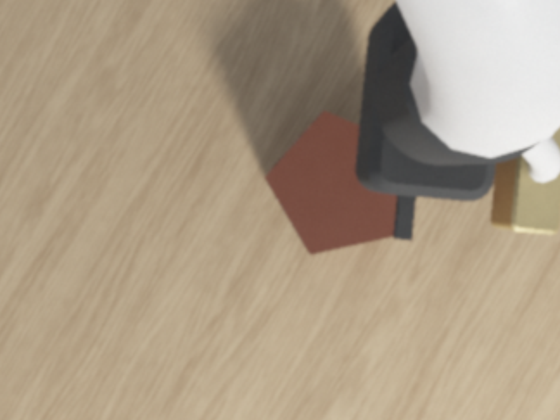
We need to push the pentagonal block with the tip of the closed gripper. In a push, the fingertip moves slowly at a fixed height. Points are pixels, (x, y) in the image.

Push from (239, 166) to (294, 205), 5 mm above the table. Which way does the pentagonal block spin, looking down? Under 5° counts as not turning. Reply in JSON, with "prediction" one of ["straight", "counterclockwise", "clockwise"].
{"prediction": "counterclockwise"}
